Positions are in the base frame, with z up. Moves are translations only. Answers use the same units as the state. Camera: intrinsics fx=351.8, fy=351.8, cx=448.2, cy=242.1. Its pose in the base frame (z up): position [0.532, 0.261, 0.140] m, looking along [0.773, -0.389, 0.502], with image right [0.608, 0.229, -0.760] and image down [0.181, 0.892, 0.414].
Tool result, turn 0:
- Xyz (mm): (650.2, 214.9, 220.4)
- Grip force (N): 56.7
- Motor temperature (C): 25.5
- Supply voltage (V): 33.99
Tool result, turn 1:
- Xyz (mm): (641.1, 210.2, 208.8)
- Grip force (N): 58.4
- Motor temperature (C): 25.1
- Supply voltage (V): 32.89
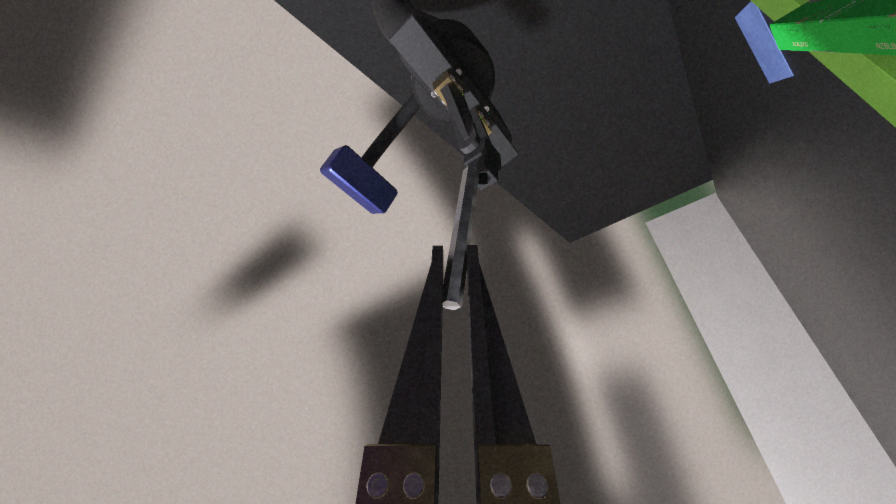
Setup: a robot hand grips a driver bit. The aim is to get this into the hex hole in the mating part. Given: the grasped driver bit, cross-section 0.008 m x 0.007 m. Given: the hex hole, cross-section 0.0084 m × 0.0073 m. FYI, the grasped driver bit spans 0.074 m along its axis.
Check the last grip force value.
58.4 N
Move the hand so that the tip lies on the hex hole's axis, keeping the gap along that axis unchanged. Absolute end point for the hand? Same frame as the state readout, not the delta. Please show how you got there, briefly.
Now at (641.1, 210.2, 208.8)
Move by (8.0, 3.8, -0.5)
x: 641.1 + 8.0 = 649.1
y: 210.2 + 3.8 = 214.0
z: 208.8 - 0.5 = 208.3
Answer: (649.1, 214.0, 208.3)
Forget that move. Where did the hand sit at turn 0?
(650.2, 214.9, 220.4)
